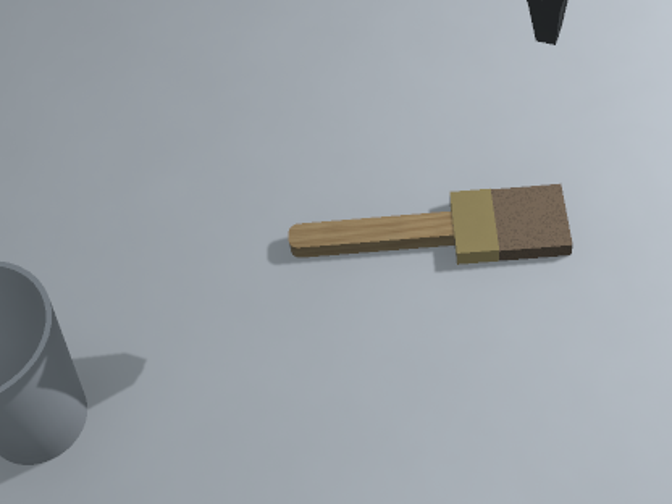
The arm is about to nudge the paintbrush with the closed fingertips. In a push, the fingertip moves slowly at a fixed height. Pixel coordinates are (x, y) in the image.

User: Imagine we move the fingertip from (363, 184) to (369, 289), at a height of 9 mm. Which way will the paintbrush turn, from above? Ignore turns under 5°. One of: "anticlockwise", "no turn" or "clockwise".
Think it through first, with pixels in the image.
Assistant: In the image, it goes mostly down.
The center of mass is at (455, 227).
The push's line passes left of the center of mass.
Pushing down, left of the center of mass, turns it counterclockwise.
Answer: anticlockwise
